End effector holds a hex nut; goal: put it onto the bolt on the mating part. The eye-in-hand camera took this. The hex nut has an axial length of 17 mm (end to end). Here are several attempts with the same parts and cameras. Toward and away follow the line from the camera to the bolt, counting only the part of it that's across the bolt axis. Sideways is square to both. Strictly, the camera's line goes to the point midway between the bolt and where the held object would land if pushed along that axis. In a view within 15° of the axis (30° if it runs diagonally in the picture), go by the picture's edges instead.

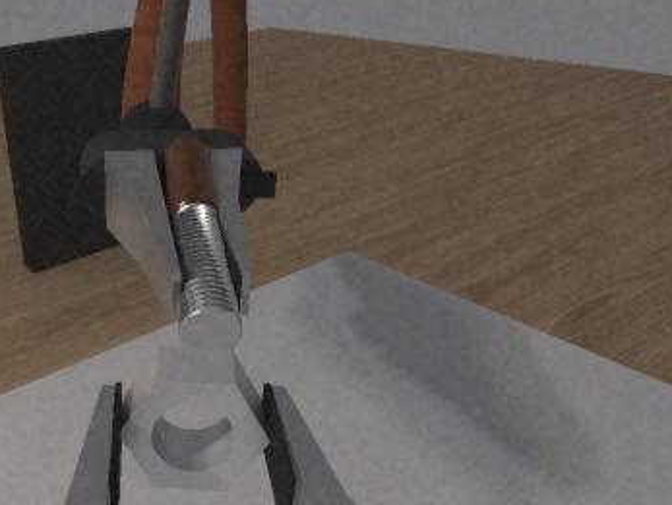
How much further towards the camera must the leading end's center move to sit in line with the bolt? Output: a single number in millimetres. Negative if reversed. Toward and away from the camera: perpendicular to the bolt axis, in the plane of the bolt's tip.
-3
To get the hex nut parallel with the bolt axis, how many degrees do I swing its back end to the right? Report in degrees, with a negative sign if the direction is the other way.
+2
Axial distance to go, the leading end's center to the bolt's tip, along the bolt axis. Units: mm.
31 mm

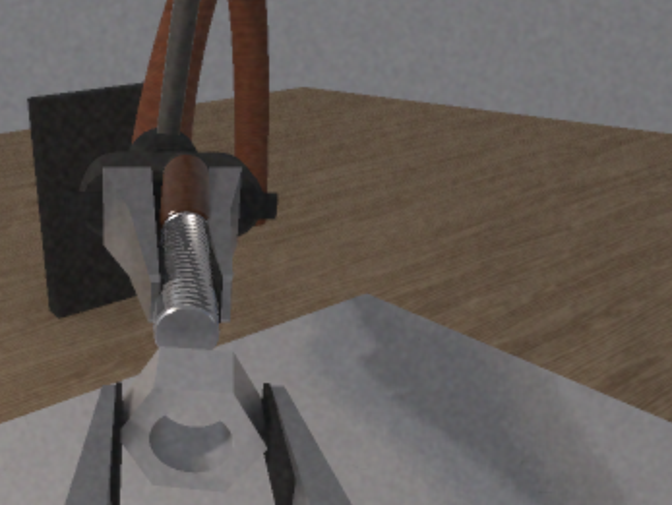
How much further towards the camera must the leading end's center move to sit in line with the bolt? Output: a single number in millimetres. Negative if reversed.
+5
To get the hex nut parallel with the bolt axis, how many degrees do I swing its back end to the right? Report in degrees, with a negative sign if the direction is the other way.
+3
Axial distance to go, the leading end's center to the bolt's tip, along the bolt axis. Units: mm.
23 mm

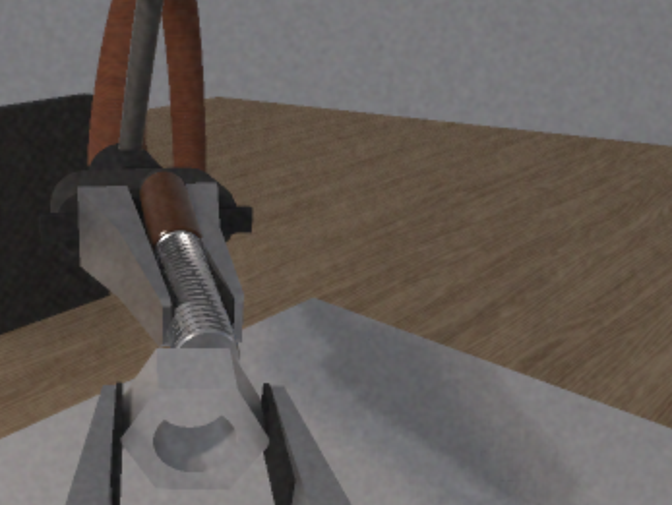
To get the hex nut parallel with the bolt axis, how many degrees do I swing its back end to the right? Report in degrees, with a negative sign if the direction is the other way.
+4
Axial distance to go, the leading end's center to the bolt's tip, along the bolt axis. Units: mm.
15 mm

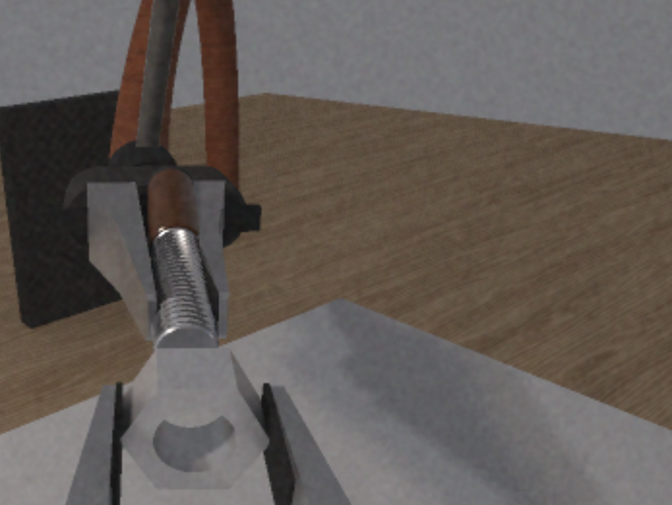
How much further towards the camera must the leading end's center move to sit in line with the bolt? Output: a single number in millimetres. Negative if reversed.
0
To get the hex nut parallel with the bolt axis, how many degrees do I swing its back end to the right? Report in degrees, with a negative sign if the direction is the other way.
0
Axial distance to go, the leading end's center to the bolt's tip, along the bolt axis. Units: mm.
20 mm

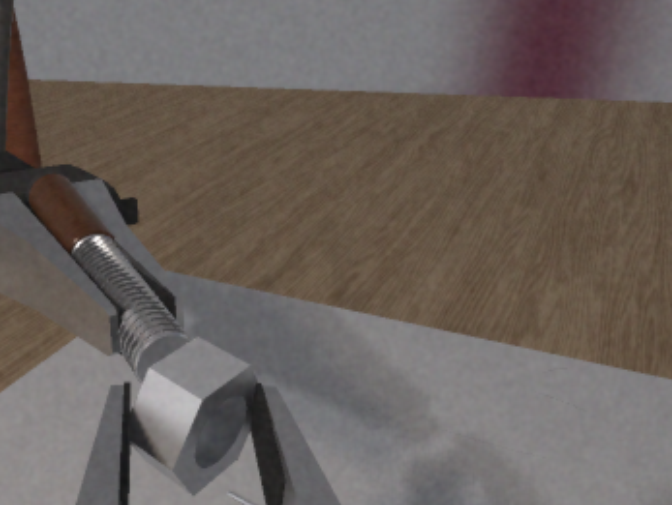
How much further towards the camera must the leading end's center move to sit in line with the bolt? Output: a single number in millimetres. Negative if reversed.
-4
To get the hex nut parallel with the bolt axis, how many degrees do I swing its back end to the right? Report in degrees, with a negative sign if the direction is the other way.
-21
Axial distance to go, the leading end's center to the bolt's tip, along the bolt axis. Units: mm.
17 mm

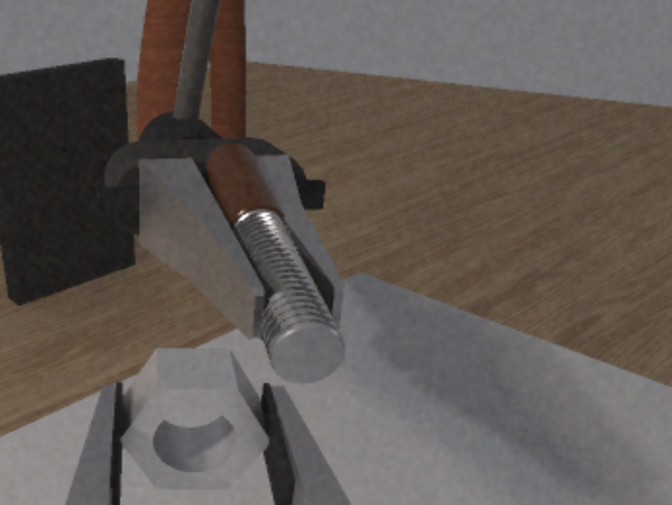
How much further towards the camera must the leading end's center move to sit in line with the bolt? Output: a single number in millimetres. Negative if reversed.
+3
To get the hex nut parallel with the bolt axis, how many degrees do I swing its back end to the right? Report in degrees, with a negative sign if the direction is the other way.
+1
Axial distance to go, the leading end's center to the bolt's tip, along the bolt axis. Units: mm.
1 mm

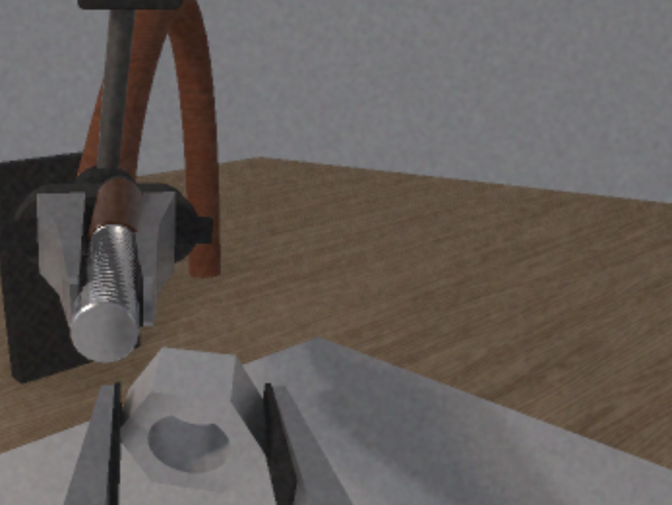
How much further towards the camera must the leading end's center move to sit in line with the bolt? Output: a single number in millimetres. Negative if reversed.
+11
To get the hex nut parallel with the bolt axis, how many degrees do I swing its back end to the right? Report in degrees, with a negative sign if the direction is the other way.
+11
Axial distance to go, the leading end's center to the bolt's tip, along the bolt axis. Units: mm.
16 mm

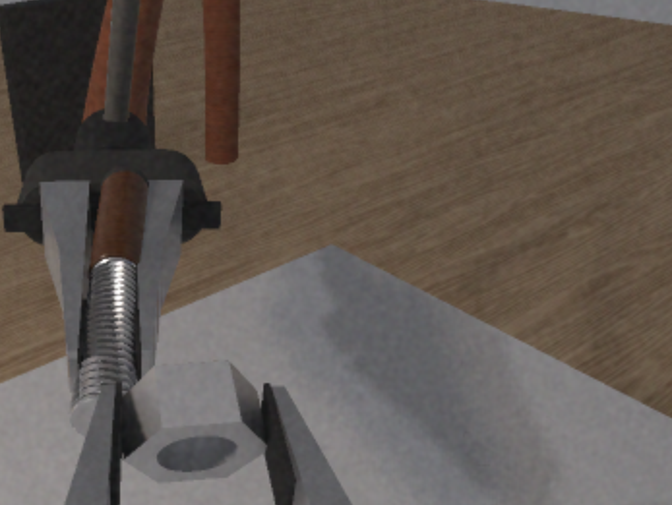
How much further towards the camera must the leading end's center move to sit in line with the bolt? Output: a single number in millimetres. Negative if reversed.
-20
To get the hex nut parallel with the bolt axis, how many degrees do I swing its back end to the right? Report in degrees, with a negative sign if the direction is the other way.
-8
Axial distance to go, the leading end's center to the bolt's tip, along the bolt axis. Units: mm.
7 mm
